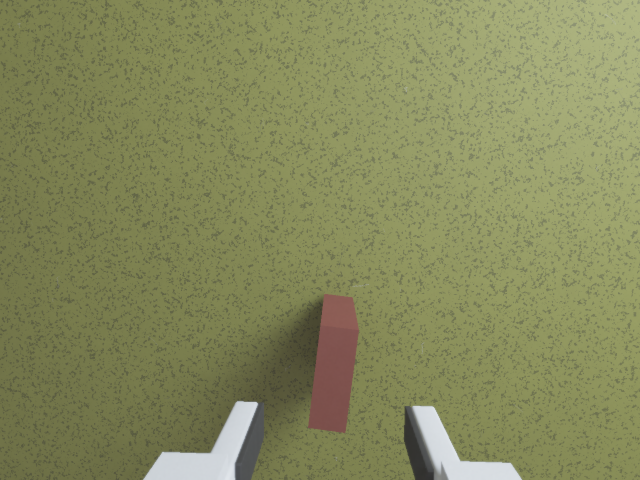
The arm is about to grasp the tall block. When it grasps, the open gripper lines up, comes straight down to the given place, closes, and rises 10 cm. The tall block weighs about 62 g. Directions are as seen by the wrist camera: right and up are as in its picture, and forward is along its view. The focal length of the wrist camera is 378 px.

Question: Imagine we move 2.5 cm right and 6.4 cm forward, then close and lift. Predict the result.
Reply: A finger hits the tall block on the way in.
